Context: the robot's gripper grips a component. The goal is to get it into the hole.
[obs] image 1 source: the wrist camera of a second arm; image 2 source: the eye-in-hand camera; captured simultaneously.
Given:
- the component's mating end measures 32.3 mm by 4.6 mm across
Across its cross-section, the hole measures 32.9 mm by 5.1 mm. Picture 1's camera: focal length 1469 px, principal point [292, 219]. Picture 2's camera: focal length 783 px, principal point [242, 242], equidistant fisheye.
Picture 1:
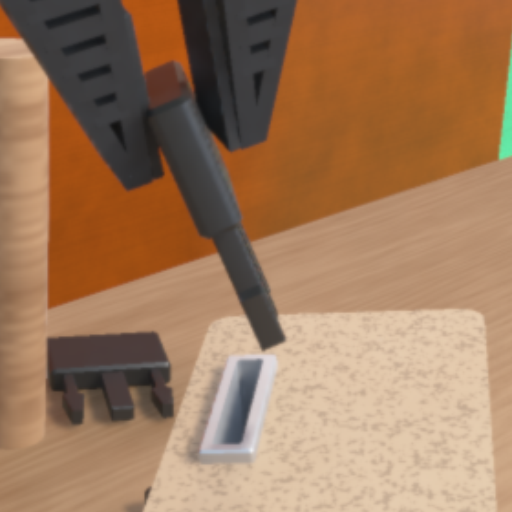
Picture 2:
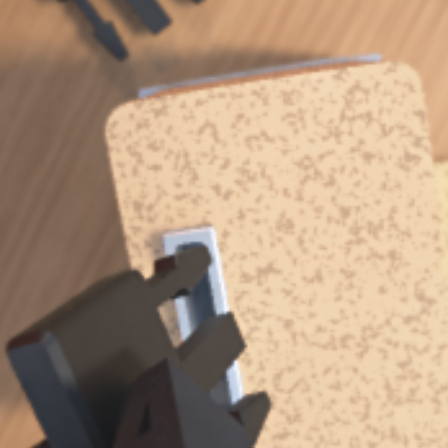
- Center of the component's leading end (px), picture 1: [266, 317]
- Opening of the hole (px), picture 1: [239, 399]
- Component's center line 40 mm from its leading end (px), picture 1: [176, 115]
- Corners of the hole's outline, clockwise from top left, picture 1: [237, 359], [264, 358], [241, 444], [211, 444]
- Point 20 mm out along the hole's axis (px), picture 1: [229, 296]
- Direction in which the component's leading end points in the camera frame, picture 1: [0.38, 0.88, 0.29]
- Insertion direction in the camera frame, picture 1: [0.08, 0.94, 0.34]
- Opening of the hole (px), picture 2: [204, 330]
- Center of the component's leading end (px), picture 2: [228, 331]
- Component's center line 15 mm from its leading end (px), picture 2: [193, 369]
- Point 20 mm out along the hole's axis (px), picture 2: [196, 374]
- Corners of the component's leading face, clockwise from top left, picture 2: [181, 252], [206, 243], [273, 406], [248, 412]
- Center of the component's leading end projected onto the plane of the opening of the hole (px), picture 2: [231, 304]
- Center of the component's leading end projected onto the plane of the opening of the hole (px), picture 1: [272, 387]
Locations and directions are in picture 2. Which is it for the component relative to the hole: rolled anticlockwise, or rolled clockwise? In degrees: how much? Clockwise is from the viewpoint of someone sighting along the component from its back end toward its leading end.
Anticlockwise, 13°
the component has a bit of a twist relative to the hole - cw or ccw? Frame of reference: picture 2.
ccw
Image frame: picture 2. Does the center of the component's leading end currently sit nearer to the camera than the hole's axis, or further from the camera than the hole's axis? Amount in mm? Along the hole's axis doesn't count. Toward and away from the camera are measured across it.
Nearer, 6 mm
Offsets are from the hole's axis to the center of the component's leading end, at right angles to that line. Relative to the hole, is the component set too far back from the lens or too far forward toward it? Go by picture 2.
Too far forward toward the lens, 6 mm.
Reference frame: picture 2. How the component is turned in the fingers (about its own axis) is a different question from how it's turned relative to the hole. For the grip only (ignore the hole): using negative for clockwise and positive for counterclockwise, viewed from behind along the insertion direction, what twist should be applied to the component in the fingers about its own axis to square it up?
16°
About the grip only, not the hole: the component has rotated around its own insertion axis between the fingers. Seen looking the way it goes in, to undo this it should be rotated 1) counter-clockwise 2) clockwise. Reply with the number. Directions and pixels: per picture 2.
1
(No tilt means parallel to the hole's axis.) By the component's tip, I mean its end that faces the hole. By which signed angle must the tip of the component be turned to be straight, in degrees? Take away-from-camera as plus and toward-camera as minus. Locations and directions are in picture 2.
+6°
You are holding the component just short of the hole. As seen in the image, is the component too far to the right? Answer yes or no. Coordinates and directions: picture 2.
Yes
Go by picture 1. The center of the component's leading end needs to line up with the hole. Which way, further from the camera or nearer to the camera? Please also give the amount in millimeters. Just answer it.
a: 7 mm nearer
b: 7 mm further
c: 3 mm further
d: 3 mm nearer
d
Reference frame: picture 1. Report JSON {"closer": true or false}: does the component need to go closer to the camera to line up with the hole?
{"closer": true}
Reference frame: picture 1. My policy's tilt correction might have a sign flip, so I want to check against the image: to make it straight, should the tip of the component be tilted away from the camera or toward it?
The tip should be tilted away from the camera.
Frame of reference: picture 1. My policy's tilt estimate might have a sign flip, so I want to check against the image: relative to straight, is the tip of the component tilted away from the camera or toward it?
The tip is tilted toward the camera.
